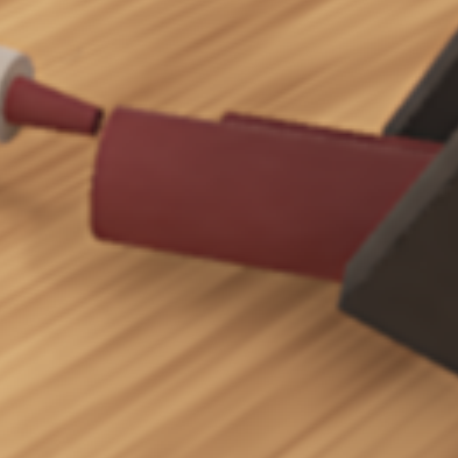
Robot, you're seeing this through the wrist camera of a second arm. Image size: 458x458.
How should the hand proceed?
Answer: Tilt the held cap's tail end 6° toward the bottom of the picture and 8° nearer to the camera, pivoting on its leading end. Move the held cap 5 mm toward the top of the picture and 1 mm further from the camera. Then slide it straight on.
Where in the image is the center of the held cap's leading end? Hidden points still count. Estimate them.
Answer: x=106, y=173
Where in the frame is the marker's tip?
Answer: x=97, y=122
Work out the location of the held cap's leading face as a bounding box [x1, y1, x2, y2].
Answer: [88, 105, 123, 240]
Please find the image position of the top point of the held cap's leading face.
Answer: x=117, y=105
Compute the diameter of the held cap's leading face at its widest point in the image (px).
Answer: 137
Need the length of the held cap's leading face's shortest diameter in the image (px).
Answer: 28
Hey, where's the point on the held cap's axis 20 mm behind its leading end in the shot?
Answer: x=279, y=201
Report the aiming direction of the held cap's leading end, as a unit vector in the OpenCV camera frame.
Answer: [-0.96, -0.18, 0.20]
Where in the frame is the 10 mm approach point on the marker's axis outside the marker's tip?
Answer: x=177, y=144
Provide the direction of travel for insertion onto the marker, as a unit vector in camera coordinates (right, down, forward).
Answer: [-0.90, -0.29, 0.32]
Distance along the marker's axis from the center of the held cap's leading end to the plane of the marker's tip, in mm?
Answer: 3 mm
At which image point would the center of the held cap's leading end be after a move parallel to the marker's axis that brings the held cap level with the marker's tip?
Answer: x=81, y=166
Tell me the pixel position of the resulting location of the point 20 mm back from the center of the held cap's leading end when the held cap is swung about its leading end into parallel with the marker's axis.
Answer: x=270, y=220
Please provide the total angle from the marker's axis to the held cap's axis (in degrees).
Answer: 10
